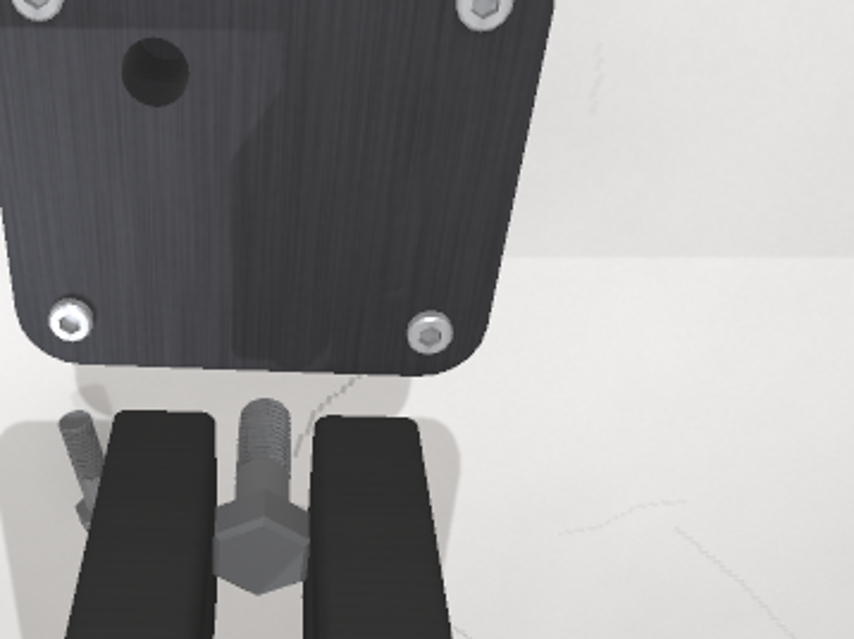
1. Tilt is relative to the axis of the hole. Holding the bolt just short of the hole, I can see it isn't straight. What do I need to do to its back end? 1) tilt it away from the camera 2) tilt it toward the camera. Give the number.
1
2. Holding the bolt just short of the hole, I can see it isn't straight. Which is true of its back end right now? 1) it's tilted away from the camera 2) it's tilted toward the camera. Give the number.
2
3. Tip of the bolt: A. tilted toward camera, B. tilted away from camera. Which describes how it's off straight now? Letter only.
B
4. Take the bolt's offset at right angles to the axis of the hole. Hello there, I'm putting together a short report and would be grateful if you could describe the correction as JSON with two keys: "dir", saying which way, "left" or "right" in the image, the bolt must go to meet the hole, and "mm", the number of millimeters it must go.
{"dir": "left", "mm": 13}
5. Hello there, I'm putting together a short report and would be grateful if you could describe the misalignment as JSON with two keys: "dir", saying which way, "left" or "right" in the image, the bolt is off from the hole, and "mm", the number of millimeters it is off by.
{"dir": "right", "mm": 13}
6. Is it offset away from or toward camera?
Away
